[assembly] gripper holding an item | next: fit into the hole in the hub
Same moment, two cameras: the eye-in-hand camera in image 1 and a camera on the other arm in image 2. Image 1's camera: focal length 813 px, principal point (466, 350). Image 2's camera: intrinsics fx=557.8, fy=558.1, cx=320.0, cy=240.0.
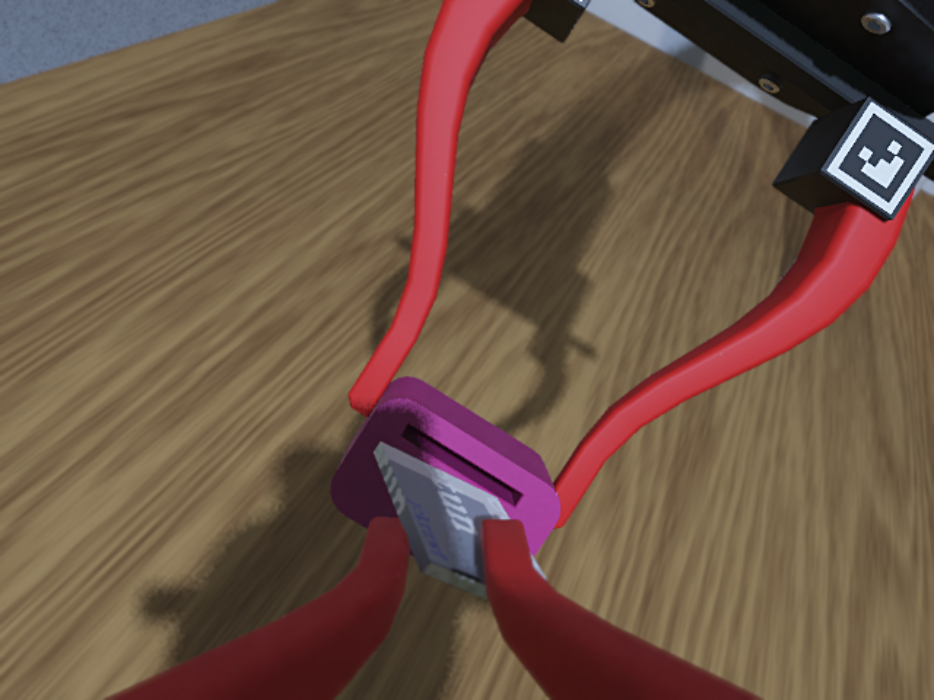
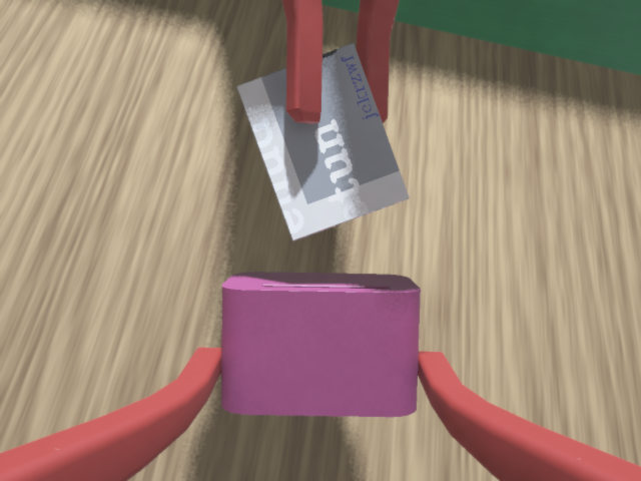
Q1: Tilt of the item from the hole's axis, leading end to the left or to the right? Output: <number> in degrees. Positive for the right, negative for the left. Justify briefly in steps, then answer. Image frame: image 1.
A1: Leading end at (437, 474)
20 mm back along its center line: (472, 544)
If it were straight, that would be at (434, 515)
The difference has a component of 38.5 px to the right
At about 7.05 px/mm, that's 38.5 / 7.05 = 5.5 mm
Its rear end leans asin(5.5 / 20) = 16° that way, so its leading end points to the left
Answer: -16

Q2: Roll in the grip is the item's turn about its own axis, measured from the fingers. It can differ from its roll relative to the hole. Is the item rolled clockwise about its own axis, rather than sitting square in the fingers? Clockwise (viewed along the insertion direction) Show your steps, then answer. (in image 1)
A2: Across its leading end, its midline runs from (433, 480) to (440, 469)
Square in the fingers, that would run from (437, 480) to (437, 469)
So it's rolled about 34° clockwise
Answer: Yes

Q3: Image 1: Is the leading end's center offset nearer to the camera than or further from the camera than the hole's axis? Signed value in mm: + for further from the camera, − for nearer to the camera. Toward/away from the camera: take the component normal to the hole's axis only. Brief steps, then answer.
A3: Image 1: leading end at (437, 474), hole at (462, 466)
Image 2: leading end at (351, 220), hole at (325, 286)
Let g be the gap along the axis, d the offset away from image 1's camera, and s the offset to the right in image 1
s ≈ -4.3 mm
In image 1 it looks 1.3 mm out along the axis: 0.27 g + 0.96 d + 0.05 s = 1.3
In image 2 it looks 13.1 mm out along the axis: 0.99 g + 0.14 d - 0.09 s = 13.1
Solving: g = 13.1 mm, d = -2.1 mm
Answer: -2.1

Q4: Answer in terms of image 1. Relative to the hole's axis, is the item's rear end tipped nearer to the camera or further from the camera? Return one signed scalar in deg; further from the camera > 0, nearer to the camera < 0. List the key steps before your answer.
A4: Leading end at (437, 474)
20 mm back along its center line: (472, 544)
If it were straight, that would be at (434, 515)
The difference has a component of 32.7 px further from the camera
At about 6.78 px/mm, that's 32.7 / 6.78 = 4.8 mm
Its rear end leans asin(4.8 / 20) = 14° that way, so its leading end points nearer to the camera
Answer: 14

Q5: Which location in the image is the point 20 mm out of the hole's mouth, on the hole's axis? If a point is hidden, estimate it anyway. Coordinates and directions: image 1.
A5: (463, 500)

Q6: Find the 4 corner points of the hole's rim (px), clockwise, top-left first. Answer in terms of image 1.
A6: (408, 424), (523, 495), (514, 507), (400, 436)

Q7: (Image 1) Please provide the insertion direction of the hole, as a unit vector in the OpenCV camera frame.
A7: [-0.02, -0.13, 0.99]

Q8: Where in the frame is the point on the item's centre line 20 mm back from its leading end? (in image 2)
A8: (316, 123)

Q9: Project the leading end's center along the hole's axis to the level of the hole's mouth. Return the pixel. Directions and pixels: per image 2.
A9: (349, 286)

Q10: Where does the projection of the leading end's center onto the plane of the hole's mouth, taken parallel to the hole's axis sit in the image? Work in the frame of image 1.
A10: (438, 454)

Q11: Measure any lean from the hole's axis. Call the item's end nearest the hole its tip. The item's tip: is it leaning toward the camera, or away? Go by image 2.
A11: toward

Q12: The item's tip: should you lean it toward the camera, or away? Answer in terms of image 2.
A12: away

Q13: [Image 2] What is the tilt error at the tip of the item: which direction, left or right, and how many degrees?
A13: Right, 21°

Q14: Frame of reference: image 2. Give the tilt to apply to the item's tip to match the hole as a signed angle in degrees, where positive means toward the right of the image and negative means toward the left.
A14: -21°
